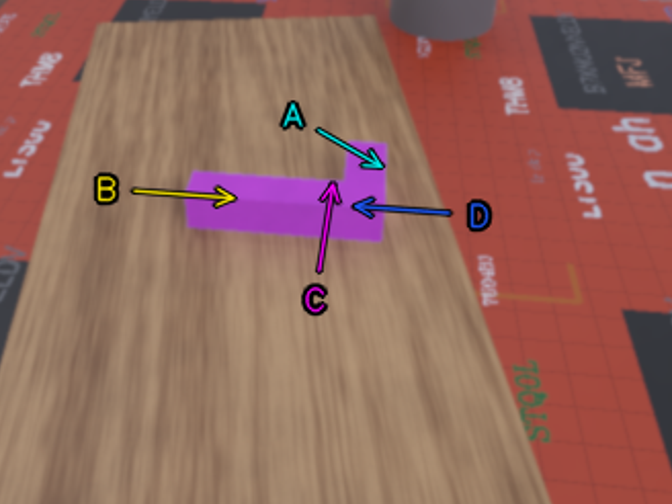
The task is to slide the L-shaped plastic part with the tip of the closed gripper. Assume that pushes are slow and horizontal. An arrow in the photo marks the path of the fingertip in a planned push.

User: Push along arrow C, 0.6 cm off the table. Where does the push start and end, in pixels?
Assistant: From [319, 271] to [332, 184]

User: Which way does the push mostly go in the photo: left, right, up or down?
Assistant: up

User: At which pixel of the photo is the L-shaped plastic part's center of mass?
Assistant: [308, 198]

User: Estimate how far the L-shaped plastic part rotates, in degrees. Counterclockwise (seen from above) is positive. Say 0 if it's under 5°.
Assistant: 39
